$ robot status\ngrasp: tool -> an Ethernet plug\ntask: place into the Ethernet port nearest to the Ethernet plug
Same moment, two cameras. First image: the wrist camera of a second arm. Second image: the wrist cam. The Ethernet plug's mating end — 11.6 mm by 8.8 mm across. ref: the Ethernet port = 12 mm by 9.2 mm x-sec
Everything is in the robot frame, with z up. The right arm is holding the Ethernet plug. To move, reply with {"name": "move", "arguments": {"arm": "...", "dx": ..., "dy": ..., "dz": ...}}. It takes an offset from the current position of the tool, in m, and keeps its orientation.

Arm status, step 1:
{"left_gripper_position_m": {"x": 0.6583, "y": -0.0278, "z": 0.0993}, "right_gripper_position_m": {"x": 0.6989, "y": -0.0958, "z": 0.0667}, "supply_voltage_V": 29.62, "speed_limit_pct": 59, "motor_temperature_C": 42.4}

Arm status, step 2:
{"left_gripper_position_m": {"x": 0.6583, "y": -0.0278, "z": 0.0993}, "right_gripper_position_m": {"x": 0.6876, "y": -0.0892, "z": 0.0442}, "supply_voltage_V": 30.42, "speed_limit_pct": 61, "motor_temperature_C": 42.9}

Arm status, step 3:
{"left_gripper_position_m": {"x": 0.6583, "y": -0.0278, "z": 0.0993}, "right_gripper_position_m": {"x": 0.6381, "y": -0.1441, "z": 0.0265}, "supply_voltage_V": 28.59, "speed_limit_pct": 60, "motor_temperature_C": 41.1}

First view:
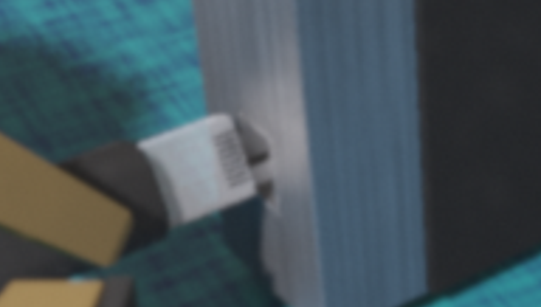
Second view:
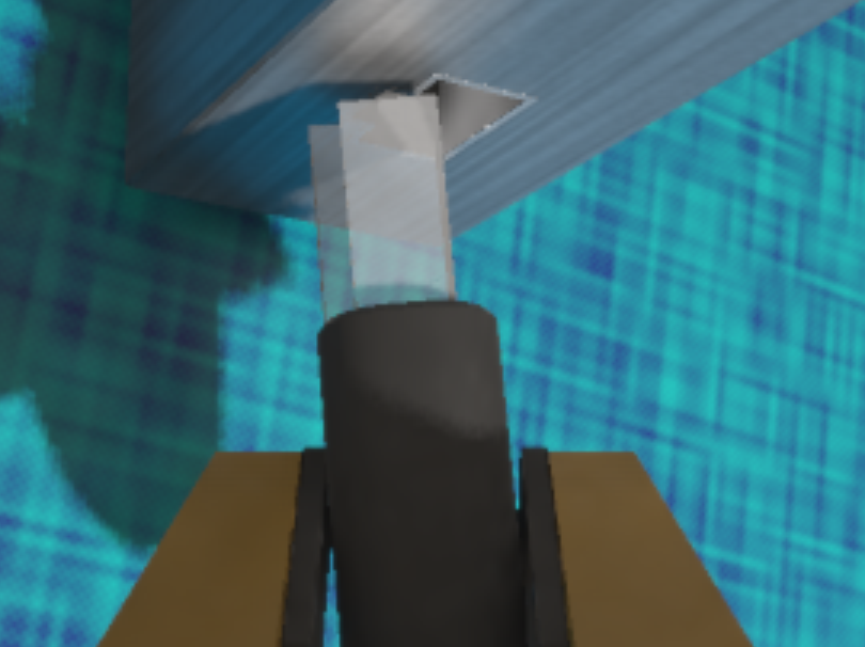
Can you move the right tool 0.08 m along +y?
{"name": "move", "arguments": {"arm": "right", "dx": 0.0000, "dy": 0.0800, "dz": 0.0000}}
